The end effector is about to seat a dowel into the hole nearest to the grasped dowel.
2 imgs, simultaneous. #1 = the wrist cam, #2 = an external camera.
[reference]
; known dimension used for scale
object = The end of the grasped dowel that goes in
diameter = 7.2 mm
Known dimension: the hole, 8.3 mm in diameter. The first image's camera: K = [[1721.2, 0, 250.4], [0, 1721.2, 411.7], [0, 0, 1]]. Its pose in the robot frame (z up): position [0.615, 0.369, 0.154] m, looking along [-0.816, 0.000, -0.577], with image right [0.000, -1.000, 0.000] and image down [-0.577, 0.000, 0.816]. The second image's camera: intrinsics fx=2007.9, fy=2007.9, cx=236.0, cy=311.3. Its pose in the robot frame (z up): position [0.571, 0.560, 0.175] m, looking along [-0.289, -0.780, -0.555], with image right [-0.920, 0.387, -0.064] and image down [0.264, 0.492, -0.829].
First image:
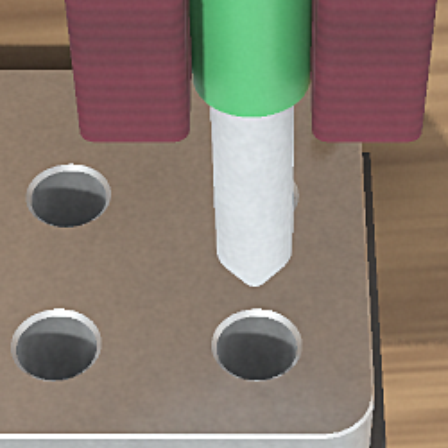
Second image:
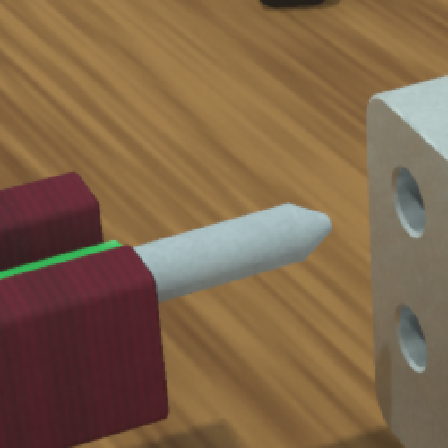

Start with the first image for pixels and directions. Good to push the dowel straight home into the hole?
Yes. It's lined up and straight, so push it straight in.
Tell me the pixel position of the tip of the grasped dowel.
(254,277)
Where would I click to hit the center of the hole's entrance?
(256,344)
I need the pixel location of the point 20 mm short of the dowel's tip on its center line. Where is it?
(252,129)
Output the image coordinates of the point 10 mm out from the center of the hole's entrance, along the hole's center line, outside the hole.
(257,281)
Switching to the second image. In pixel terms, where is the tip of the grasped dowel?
(327,223)
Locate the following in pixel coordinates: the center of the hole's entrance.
(408,201)
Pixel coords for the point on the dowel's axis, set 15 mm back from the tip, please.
(214,255)
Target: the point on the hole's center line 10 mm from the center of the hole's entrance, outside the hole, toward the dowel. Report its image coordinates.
(334,222)
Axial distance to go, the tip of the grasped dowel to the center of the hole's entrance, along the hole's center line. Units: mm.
11 mm
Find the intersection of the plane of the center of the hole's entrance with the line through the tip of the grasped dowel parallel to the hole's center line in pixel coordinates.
(408,200)
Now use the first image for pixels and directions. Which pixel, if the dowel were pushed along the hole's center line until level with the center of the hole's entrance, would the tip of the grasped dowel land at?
(254,347)
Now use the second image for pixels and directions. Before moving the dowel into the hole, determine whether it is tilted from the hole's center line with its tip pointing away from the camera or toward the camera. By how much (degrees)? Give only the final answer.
0 degrees
